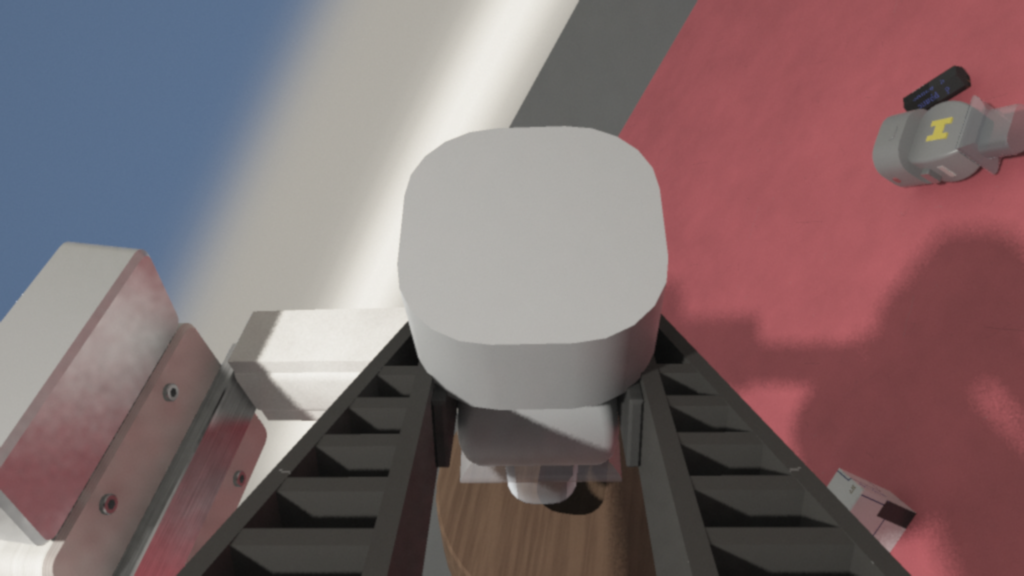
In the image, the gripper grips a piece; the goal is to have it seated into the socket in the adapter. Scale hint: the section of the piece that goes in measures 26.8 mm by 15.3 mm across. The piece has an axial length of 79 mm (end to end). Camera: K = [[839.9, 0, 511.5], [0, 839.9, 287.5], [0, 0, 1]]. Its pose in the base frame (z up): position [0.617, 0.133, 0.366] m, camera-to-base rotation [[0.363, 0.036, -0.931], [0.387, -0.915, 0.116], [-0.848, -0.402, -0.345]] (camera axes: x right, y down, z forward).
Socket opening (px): (574, 462)
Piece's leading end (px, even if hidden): (541, 448)
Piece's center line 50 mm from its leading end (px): (536, 330)
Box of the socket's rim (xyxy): [537, 414, 610, 515]
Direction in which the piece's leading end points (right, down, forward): [0.05, 0.57, 0.82]
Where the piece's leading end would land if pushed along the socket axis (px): (541, 472)
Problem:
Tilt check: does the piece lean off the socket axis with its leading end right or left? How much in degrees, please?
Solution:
Right, 1°
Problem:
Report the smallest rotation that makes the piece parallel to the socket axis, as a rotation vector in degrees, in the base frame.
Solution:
[-4, -3, 8]
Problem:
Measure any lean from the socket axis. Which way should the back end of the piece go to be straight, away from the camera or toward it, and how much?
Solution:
Away from the camera, 9 degrees.
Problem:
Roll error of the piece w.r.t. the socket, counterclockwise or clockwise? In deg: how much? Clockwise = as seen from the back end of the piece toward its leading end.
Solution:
Counterclockwise, 9°
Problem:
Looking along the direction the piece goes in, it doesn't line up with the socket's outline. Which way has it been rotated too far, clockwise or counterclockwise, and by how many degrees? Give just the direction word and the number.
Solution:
counterclockwise 9
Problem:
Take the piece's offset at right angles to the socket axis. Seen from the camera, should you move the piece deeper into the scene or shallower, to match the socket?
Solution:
Deeper
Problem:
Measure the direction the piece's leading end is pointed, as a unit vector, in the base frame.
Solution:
[-0.73, -0.41, -0.55]
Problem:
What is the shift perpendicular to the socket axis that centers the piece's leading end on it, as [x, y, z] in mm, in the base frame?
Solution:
[1.3, 5.0, -6.4]
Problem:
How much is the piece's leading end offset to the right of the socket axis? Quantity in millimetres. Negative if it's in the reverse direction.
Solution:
-8
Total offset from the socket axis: 8 mm
